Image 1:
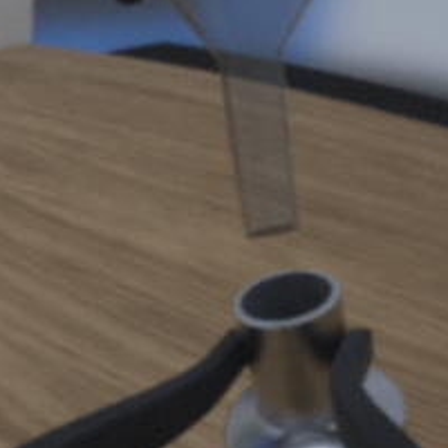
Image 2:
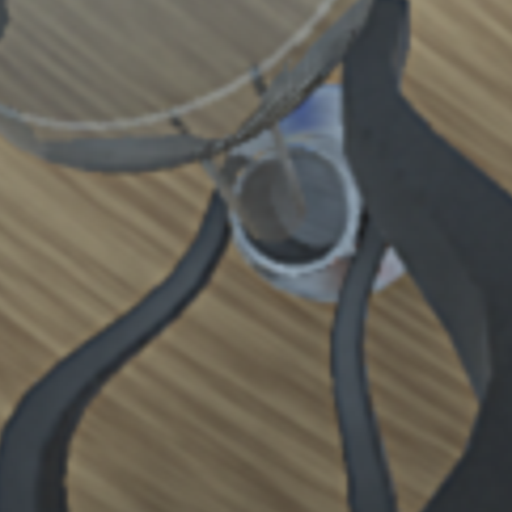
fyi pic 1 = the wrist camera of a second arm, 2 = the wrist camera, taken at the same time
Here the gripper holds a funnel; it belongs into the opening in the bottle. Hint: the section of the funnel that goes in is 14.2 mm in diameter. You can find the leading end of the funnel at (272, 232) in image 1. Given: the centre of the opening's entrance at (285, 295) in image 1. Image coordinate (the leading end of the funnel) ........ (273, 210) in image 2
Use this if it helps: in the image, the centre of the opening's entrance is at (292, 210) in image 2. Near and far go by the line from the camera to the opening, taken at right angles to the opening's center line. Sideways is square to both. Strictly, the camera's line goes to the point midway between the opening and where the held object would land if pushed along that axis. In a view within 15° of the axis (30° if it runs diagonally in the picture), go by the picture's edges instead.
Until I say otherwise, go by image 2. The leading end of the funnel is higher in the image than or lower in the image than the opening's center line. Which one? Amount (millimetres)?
1.4 mm higher
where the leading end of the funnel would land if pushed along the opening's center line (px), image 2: (290, 202)
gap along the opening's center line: 14.2 mm
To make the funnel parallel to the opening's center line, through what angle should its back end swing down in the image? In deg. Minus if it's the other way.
29
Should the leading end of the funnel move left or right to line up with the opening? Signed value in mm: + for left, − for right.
-0.3
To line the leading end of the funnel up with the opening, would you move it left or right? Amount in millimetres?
0.3 mm right
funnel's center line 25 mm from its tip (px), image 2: (239, 144)
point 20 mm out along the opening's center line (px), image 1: (270, 209)
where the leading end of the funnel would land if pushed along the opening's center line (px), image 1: (284, 292)
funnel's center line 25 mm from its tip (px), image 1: (257, 117)
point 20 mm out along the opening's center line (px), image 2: (267, 223)
